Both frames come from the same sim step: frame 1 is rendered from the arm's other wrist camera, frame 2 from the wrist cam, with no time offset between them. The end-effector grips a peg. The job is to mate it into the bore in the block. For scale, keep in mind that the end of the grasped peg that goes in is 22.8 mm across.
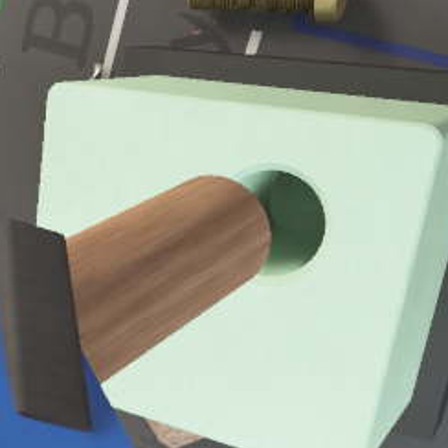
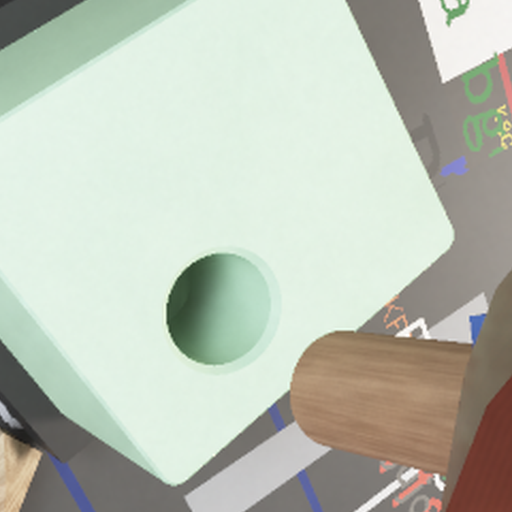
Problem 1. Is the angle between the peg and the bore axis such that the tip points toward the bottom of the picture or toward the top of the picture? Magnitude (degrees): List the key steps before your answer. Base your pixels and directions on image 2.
Tip at (341, 389)
30 mm back along its center line: (439, 406)
If it were straight, that would be at (439, 430)
The difference has a component of 22.1 px toward the top of the picture
At about 5.83 px/mm, that's 22.1 / 5.83 = 3.8 mm
Its rear end leans asin(3.8 / 30) = 7° that way, so its tip points toward the bottom of the picture
Final answer: down, 7 degrees
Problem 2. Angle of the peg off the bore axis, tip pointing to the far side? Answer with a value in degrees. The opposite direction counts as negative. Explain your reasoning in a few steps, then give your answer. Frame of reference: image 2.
Tip at (341, 389)
30 mm back along its center line: (439, 406)
If it were straight, that would be at (439, 430)
The difference has a component of 8.4 px to the near side
At about 4.23 px/mm, that's 8.4 / 4.23 = 2.0 mm
Its rear end leans asin(2.0 / 30) = 4° that way, so its tip points to the far side
Final answer: +4
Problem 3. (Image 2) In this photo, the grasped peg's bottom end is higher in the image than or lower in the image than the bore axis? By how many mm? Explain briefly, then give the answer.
Tip at (341, 389), bore at (224, 311)
Gap along the axis ≈ 44.7 mm
Pushed straight in, it lands at (227, 341)
Its miss has a component of 27.0 px toward the bottom of the picture
Scale that way ≈ 4.52 px/mm
Offset = 27.0 / 4.52 = 6.0 mm
Final answer: lower, 6.0 mm
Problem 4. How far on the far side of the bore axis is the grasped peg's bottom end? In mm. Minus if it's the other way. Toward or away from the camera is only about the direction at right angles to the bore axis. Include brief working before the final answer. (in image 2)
Image 2: tip at (341, 389), bore at (224, 311)
Image 1: tip at (213, 233), bore at (267, 225)
Let g be the gap along the axis, d the offset away from image 2's camera, and s the offset downward in image 2
s ≈ 6.0 mm
In image 2 it looks 25.7 mm out along the axis: 0.51 g + 0.86 d - 0.02 s = 25.7
In image 1 it looks -3.1 mm across the axis (down is positive): -1.0 d + 0.1 s = -3.1
Solving: g = 44.4 mm, d = 3.7 mm
Final answer: +3.7
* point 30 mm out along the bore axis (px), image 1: (220, 247)
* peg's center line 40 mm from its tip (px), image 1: (100, 299)
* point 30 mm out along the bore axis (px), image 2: (297, 338)
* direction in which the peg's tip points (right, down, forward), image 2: [-0.68, -0.06, 0.73]
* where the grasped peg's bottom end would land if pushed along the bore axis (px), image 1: (286, 201)
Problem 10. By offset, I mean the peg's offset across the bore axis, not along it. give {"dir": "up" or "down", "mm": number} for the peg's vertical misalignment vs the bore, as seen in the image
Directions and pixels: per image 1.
{"dir": "up", "mm": 3.3}
